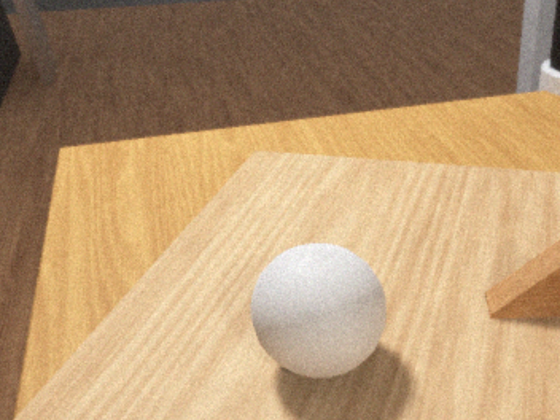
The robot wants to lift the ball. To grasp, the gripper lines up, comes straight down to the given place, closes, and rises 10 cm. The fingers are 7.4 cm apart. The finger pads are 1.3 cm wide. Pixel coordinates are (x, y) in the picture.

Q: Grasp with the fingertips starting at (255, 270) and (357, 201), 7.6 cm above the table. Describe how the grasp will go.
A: The fingers miss it, and close on air.
